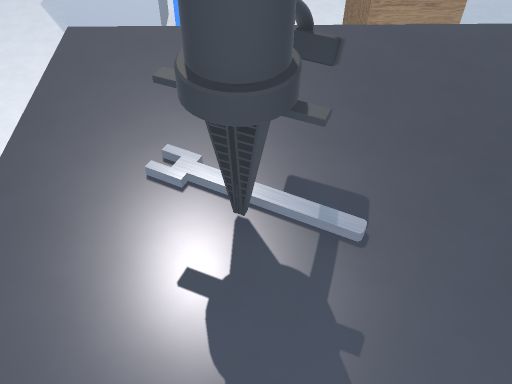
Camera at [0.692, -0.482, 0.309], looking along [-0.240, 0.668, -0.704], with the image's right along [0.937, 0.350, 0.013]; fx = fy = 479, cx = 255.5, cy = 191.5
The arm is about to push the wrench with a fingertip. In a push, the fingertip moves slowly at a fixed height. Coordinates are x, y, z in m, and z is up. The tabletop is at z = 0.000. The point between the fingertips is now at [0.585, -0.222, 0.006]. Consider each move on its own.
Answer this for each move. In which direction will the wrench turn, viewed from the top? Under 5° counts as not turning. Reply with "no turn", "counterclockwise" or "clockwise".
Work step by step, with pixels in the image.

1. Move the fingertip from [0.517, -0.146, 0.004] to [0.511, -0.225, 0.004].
Center of mass: [243, 189]
Path: [205, 143] to [162, 193]
Looking along the push, its line passes 0.064 m right of the center of mass.
Pushing on the right turns it counterclockwise.
Answer: counterclockwise

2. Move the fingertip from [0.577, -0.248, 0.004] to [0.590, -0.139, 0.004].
Center of mass: [243, 189]
Path: [220, 232] to [276, 156]
Looking along the push, its line passes 0.007 m right of the center of mass.
Pushing on the right turns it counterclockwise.
Answer: counterclockwise
